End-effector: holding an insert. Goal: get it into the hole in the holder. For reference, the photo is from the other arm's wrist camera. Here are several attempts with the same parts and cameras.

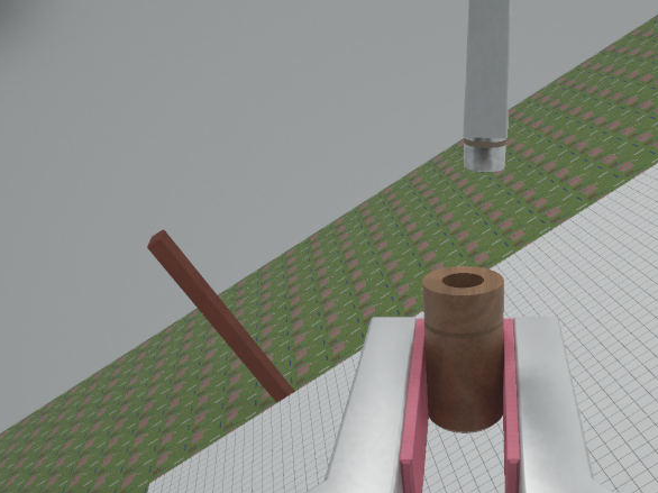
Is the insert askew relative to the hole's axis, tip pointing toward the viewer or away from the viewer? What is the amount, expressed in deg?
1° away
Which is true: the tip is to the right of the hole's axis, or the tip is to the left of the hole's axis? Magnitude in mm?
3.3 mm right
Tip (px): (484, 167)
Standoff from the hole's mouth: 17.1 mm

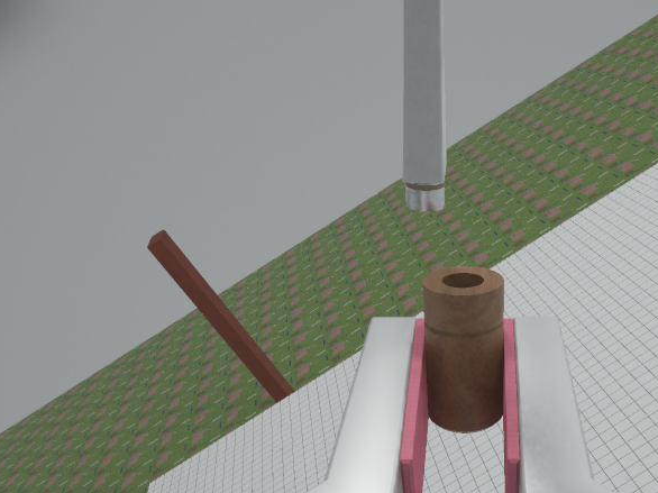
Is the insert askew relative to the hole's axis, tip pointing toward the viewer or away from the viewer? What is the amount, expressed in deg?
3° away
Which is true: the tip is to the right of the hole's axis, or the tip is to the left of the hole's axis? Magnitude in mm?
5.4 mm left
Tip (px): (425, 205)
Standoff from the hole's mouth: 9.7 mm

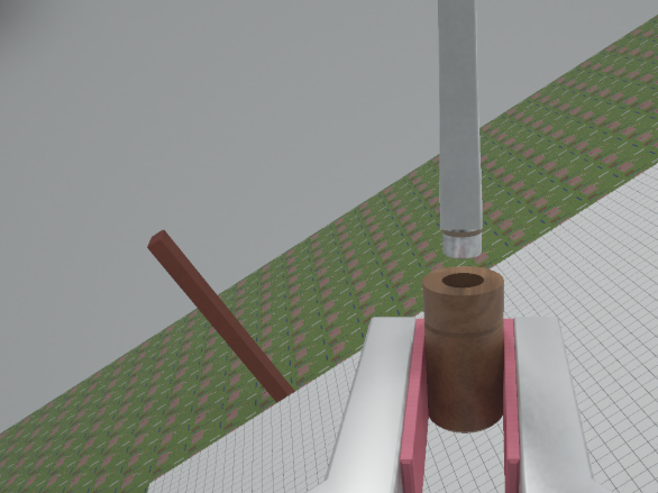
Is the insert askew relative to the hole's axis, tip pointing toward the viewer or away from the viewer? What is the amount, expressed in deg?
0°
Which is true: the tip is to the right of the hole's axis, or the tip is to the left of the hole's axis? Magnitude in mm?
0.0 mm
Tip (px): (462, 252)
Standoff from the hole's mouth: 4.3 mm

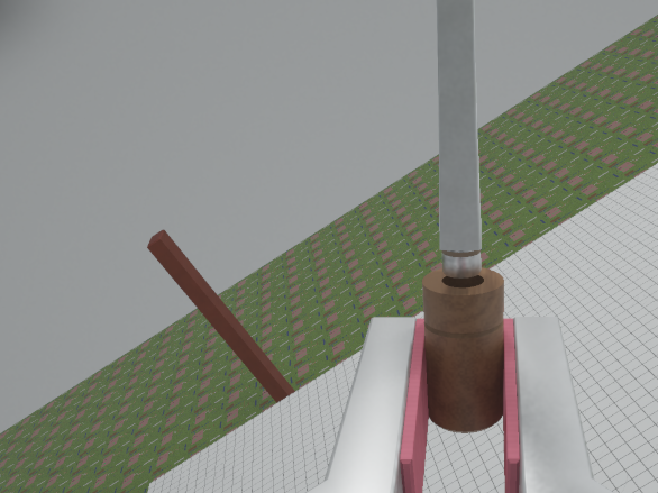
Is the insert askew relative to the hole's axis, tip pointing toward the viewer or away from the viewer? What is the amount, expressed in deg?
0°
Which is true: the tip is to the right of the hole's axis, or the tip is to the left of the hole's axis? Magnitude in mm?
0.2 mm left
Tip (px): (461, 271)
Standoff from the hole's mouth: 1.3 mm

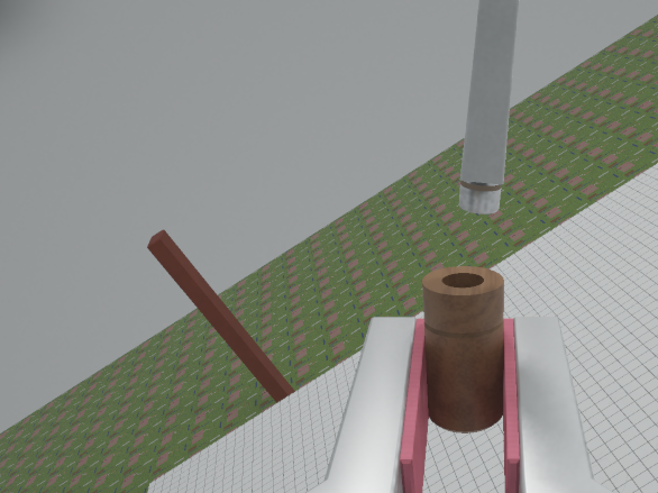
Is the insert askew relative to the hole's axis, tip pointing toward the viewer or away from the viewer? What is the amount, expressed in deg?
2° away
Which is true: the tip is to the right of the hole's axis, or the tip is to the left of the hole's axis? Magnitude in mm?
2.5 mm right
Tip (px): (478, 207)
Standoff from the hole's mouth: 11.4 mm

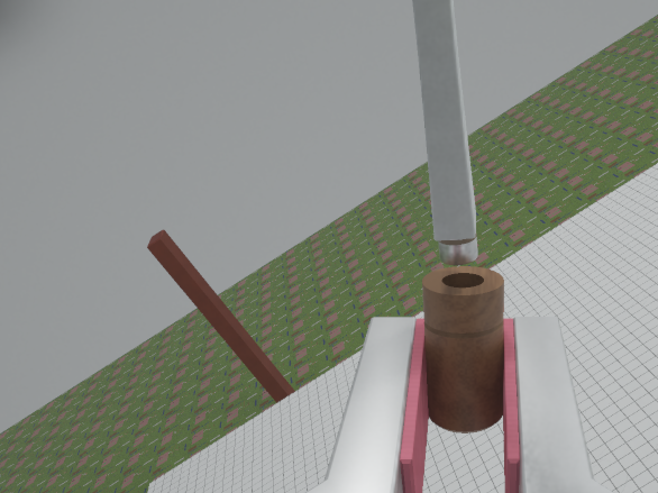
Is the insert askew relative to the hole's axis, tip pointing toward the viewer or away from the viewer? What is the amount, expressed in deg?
5° away
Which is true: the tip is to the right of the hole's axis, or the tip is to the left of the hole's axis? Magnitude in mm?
0.5 mm left
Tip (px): (459, 257)
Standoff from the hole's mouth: 3.2 mm

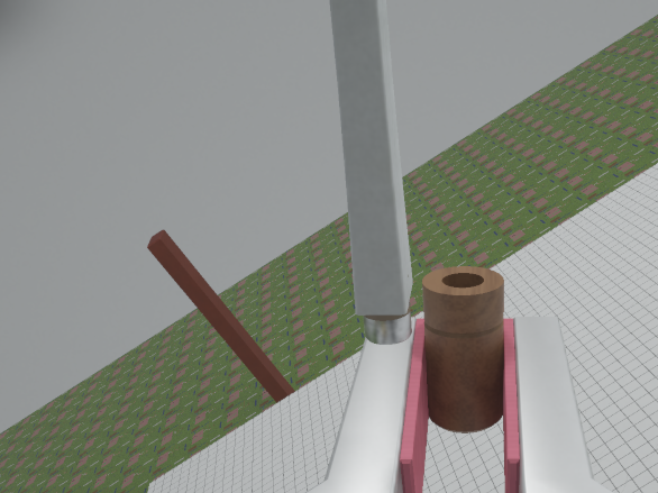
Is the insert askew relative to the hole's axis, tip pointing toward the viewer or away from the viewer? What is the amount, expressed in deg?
2° away
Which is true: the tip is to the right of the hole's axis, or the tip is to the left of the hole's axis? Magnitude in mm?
10.5 mm left
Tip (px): (388, 334)
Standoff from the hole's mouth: 2.1 mm

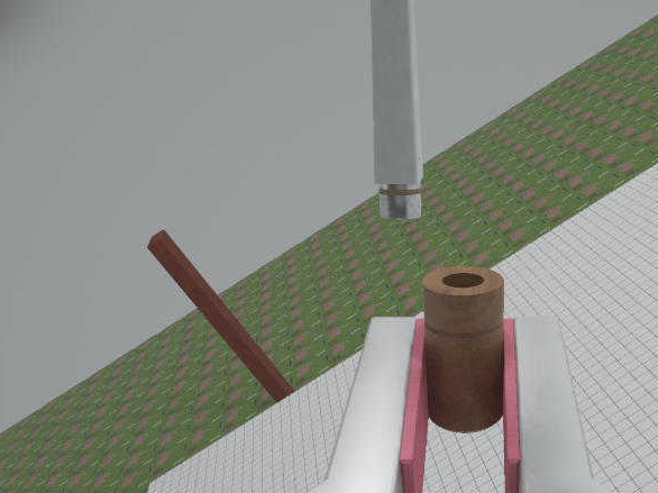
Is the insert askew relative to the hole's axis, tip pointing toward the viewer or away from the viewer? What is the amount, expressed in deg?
7° toward
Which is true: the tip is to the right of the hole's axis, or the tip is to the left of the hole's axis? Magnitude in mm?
8.8 mm left
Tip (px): (400, 216)
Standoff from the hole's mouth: 10.7 mm
